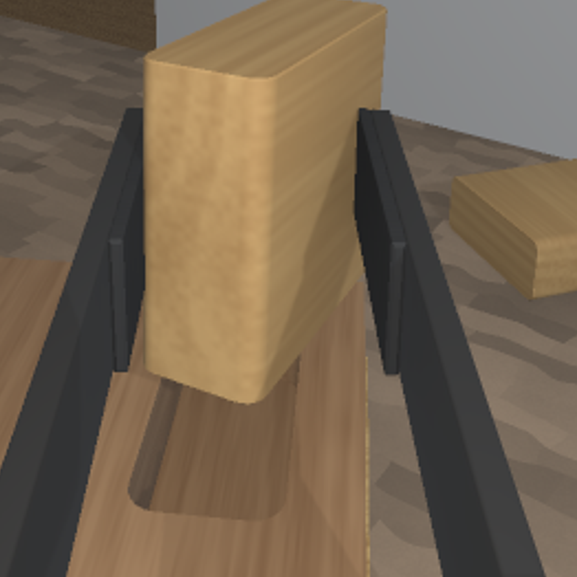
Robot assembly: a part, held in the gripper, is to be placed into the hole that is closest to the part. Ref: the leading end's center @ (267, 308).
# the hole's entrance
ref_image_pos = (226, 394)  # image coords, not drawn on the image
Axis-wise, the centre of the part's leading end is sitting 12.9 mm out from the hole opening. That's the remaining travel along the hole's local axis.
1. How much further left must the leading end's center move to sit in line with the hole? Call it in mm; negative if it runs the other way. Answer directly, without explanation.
6.7
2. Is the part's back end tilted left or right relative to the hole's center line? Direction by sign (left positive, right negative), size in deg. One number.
-1
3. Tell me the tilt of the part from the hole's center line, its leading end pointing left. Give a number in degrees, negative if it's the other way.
1
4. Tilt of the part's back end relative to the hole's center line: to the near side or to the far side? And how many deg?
2° to the far side
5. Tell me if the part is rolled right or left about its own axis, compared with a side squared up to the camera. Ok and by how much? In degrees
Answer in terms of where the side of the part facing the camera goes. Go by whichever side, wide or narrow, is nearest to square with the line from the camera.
25° left
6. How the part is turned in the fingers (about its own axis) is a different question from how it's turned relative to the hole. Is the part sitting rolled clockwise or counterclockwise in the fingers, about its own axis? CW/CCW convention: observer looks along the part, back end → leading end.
clockwise
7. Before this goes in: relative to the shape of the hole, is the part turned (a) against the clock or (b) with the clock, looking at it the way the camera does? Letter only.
b
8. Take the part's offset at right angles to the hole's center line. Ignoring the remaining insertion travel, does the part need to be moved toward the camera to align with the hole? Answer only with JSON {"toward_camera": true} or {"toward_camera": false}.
{"toward_camera": true}
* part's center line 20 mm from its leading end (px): (271, 200)
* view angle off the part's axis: 59°
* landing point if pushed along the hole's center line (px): (266, 373)
